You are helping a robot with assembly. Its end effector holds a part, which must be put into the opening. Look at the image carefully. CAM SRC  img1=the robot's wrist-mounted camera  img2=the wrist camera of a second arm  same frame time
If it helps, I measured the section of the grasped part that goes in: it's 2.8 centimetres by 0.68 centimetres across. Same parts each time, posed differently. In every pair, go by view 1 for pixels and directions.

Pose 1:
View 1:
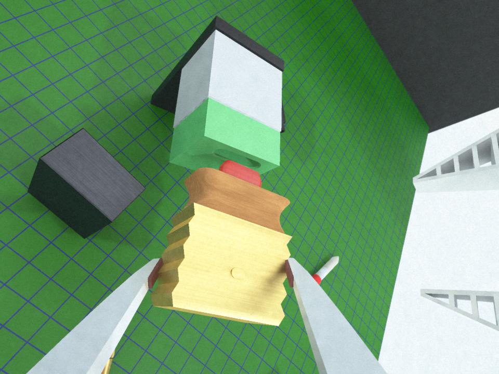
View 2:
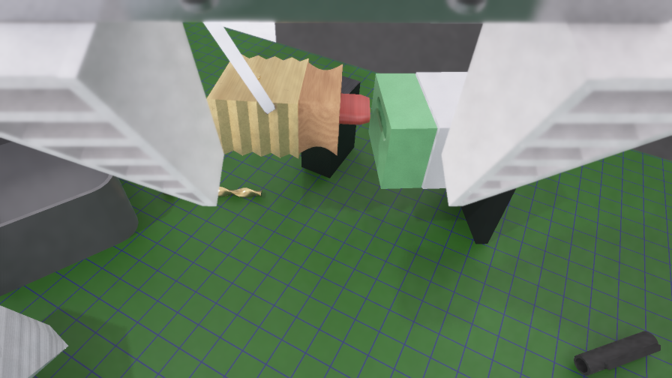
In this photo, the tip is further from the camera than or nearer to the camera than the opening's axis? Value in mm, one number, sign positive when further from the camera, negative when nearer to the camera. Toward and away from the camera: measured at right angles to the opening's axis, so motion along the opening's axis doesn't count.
-4.9

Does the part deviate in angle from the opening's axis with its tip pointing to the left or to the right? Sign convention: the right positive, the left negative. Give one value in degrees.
+6

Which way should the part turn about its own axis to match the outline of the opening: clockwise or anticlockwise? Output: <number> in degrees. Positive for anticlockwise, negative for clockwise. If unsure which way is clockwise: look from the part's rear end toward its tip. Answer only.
-7

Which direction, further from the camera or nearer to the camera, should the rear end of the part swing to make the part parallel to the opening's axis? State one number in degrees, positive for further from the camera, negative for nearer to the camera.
+4

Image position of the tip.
(242, 167)

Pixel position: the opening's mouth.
(237, 159)

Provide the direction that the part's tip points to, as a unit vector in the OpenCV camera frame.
[0.14, -0.90, 0.41]

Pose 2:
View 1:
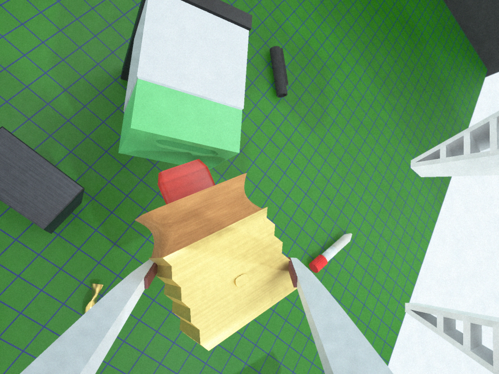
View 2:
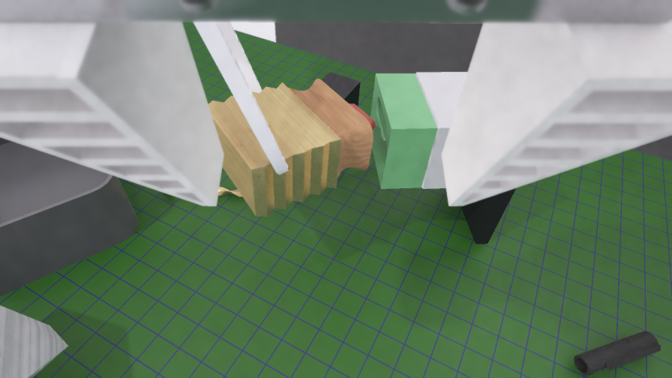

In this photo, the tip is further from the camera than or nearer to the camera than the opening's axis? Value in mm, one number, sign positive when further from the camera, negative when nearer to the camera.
-0.5

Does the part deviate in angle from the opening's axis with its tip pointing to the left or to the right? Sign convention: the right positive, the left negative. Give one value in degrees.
-29

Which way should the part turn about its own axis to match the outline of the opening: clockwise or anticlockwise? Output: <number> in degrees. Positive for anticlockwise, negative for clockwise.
-1

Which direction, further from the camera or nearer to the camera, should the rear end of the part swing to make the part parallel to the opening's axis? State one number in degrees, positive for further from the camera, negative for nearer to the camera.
-6

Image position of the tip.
(179, 166)

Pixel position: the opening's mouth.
(187, 148)

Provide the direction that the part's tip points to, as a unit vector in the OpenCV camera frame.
[-0.39, -0.92, -0.02]

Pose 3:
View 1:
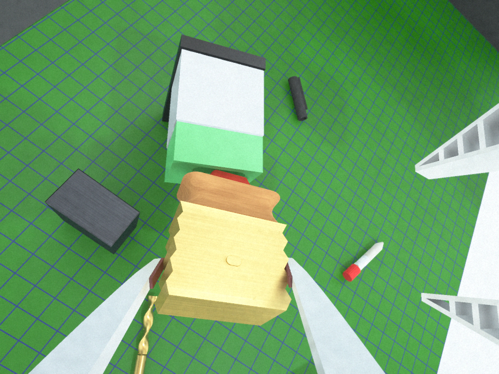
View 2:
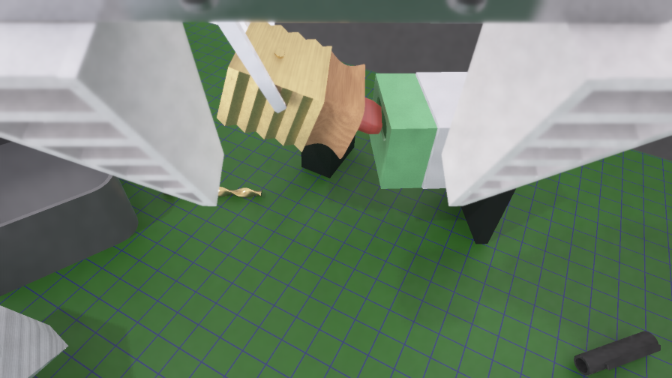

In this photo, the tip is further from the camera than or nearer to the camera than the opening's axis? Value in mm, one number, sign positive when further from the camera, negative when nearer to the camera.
-1.4

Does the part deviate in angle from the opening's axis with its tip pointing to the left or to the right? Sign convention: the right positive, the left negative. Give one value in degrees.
+2

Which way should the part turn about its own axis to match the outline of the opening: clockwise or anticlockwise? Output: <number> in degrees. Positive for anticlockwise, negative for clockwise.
0

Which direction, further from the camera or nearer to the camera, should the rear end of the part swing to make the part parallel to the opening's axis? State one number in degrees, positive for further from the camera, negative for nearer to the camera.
+21

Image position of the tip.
(229, 176)

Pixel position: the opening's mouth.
(219, 173)

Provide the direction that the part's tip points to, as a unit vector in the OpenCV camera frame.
[0.01, -0.80, 0.60]

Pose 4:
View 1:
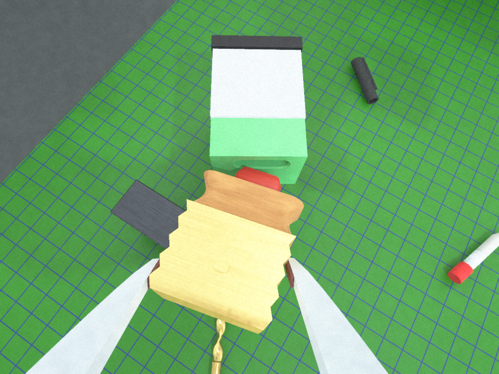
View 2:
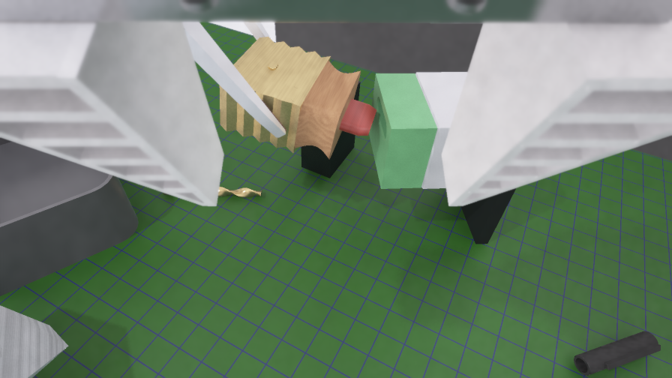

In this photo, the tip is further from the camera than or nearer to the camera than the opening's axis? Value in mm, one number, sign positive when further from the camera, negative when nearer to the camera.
+3.2

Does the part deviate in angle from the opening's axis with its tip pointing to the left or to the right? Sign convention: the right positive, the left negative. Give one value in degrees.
+19

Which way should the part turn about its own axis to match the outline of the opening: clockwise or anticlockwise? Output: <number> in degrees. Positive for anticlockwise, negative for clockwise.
0

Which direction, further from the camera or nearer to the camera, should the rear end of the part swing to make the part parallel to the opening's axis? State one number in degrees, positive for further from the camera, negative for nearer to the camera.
+10

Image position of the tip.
(261, 173)

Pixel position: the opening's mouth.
(261, 164)

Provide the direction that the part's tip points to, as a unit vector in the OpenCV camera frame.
[0.32, -0.83, 0.45]

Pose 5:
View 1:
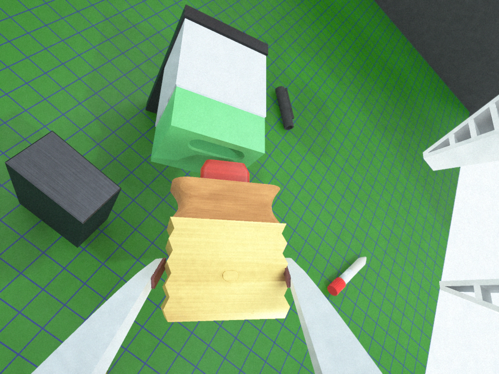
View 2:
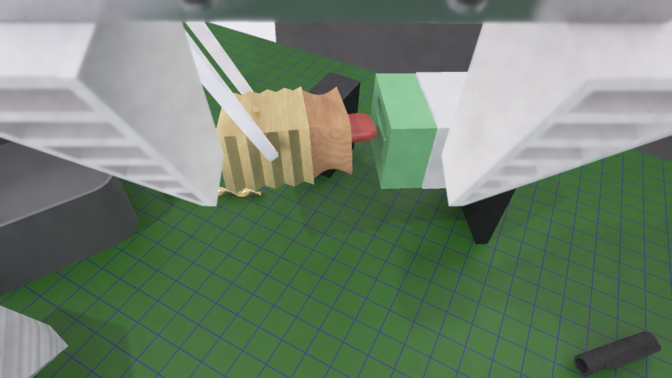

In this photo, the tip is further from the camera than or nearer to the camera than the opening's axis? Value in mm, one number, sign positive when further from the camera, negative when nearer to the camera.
+2.9

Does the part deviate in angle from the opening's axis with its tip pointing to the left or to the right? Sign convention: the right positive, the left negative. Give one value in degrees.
-2

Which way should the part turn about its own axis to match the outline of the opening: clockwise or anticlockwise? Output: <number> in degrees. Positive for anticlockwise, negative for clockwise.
-12

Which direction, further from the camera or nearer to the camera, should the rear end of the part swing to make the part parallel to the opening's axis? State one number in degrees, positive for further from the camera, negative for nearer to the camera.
-4

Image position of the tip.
(225, 163)

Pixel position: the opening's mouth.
(216, 150)

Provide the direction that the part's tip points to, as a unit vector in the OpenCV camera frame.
[-0.01, -0.95, 0.31]

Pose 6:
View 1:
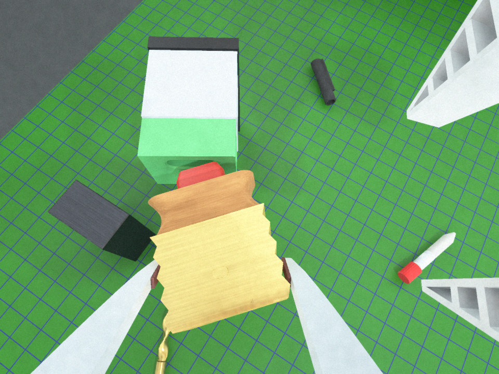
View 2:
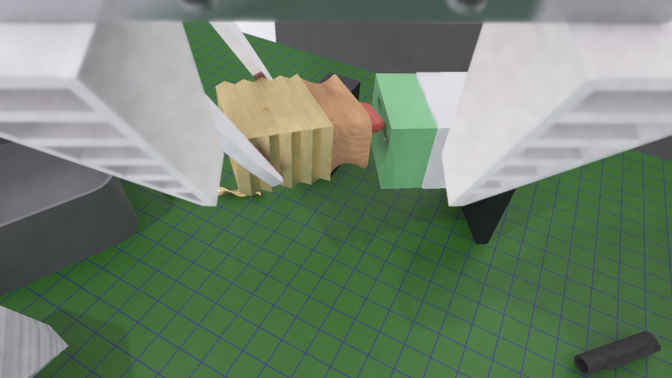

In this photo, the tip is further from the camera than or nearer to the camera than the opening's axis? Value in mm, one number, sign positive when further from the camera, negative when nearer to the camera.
-4.7

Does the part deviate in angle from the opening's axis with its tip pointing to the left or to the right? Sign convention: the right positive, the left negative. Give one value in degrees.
-15

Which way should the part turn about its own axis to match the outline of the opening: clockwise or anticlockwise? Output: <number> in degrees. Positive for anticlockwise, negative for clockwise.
-6

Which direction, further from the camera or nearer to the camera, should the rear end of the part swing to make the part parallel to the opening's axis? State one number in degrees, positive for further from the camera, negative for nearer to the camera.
+6

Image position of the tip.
(198, 168)

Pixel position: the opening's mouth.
(193, 164)

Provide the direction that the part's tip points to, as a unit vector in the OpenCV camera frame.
[-0.28, -0.89, 0.36]
